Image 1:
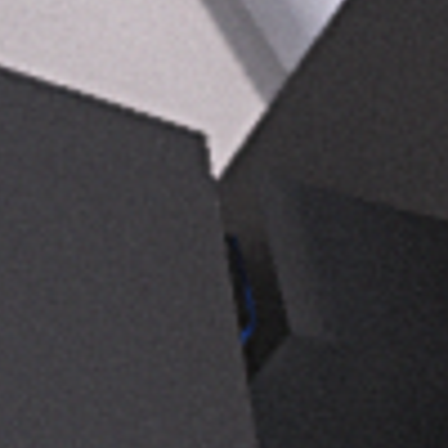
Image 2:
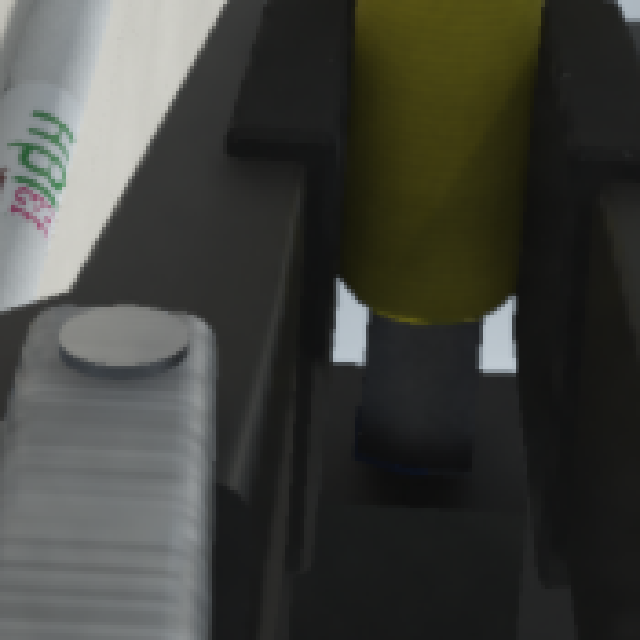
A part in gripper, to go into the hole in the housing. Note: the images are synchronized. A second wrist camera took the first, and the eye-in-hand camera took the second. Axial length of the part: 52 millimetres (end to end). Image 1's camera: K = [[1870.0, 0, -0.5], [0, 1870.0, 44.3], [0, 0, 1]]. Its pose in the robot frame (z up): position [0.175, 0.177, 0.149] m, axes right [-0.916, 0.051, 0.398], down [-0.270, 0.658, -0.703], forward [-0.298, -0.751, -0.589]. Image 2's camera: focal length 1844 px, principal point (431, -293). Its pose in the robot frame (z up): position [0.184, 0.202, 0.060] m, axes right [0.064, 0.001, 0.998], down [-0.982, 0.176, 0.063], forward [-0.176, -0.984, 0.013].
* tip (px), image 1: (219, 310)
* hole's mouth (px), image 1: (221, 311)
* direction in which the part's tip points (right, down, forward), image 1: [0.91, 0.25, 0.32]
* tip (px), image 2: (414, 433)
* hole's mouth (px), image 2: (412, 435)
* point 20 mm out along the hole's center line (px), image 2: (432, 155)
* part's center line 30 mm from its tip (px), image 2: (447, 5)
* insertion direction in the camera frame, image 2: [-0.06, 0.98, 0.20]
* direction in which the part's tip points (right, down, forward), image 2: [-0.07, 0.98, 0.21]
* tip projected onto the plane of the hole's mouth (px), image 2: (414, 436)
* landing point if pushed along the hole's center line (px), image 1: (222, 310)
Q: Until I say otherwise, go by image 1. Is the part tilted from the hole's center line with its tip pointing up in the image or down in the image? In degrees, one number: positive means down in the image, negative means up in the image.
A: 0
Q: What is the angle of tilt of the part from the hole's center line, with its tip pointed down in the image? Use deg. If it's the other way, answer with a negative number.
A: 0
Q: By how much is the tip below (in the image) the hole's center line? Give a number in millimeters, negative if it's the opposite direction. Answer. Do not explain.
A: -0.1
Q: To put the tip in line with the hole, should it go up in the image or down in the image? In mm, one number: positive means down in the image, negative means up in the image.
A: 0.1
